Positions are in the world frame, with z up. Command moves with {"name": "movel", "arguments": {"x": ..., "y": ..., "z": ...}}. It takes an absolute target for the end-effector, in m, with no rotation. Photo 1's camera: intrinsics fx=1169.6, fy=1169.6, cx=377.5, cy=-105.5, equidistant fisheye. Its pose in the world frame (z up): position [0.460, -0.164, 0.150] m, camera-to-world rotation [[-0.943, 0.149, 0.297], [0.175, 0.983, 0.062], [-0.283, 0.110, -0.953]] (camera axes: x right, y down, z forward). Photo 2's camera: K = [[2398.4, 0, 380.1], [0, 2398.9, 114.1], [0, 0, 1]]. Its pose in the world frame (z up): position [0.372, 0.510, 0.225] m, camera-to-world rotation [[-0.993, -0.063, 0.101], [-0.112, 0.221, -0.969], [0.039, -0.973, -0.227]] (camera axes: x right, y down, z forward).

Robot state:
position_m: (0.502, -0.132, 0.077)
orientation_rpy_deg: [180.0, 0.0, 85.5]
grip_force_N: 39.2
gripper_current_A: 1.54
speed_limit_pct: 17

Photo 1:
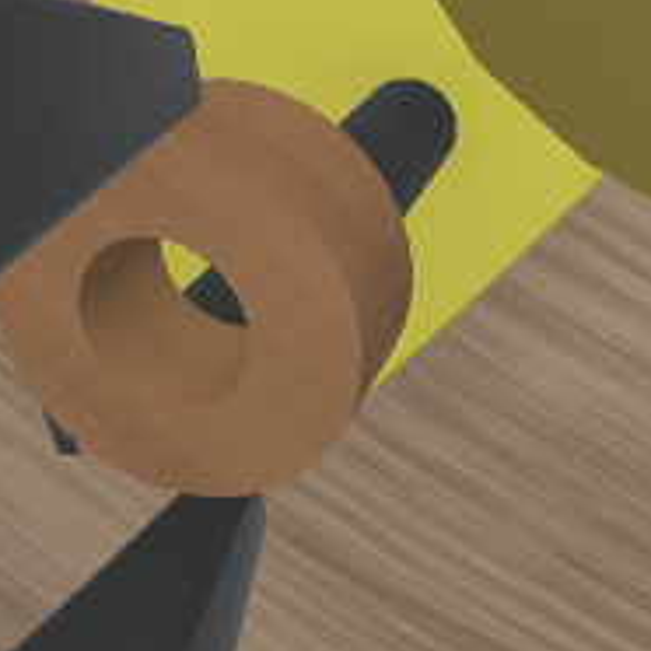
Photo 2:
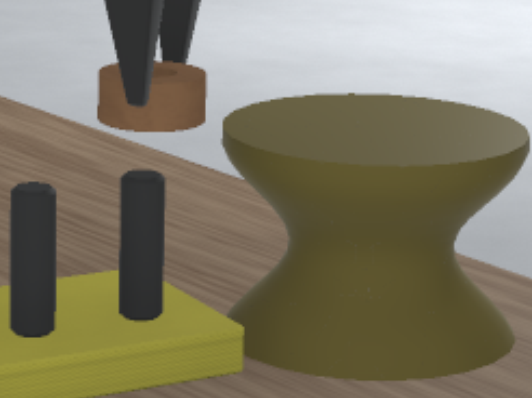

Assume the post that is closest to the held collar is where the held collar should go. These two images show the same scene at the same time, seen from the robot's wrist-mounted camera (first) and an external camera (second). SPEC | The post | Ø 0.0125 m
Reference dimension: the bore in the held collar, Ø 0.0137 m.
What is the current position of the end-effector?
(0.502, -0.132, 0.077)
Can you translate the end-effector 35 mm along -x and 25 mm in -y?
{"name": "movel", "arguments": {"x": 0.467, "y": -0.157, "z": 0.077}}
